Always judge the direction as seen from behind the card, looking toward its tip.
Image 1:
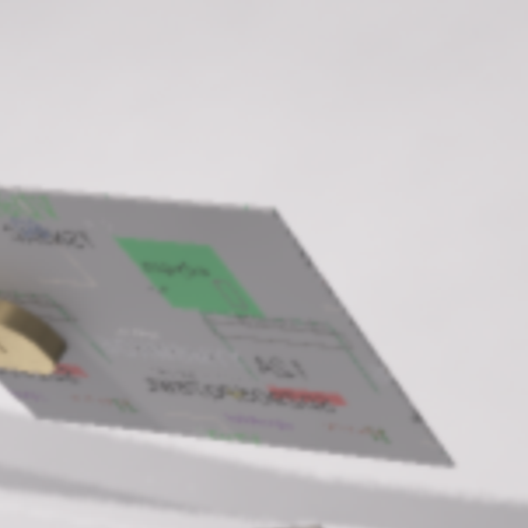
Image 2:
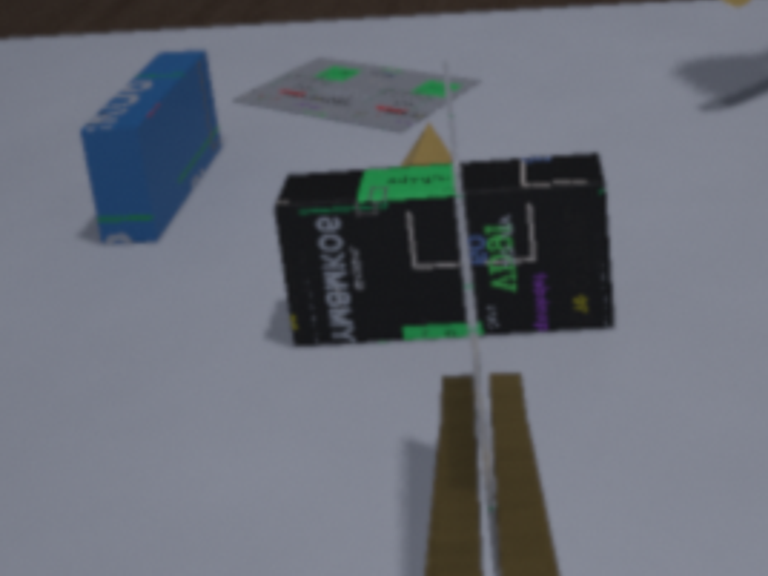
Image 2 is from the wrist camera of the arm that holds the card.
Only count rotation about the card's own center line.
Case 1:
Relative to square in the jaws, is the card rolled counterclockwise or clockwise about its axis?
counterclockwise
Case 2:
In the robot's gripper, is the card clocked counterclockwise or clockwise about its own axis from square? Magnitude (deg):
counterclockwise, 2 degrees
